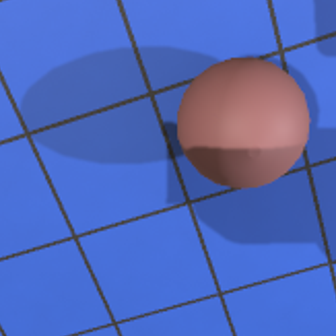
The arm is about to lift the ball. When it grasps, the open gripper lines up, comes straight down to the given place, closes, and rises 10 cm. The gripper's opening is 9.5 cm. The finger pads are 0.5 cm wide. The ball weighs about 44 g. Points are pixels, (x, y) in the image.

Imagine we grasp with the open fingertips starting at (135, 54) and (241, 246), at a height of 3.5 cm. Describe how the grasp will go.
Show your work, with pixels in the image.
Way in: clear.
The fingers overlap it by 0.6 cm from their tips.
They meet a corner or a slope.
That's too steep for friction to hold.
Answer: It slips out as the fingers close.
